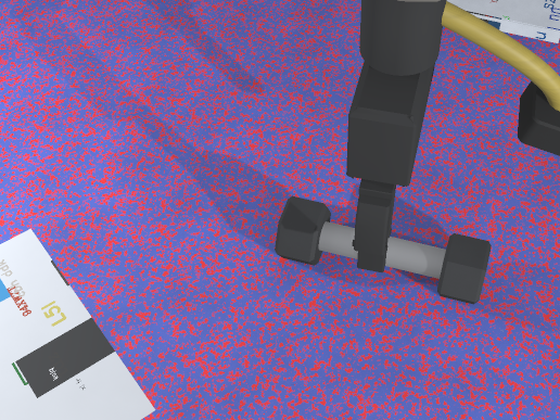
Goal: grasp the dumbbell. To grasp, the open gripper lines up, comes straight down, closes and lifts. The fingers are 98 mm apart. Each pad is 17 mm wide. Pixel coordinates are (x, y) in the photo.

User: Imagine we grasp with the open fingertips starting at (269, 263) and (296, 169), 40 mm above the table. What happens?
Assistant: It slips out of the fingers as they lift.
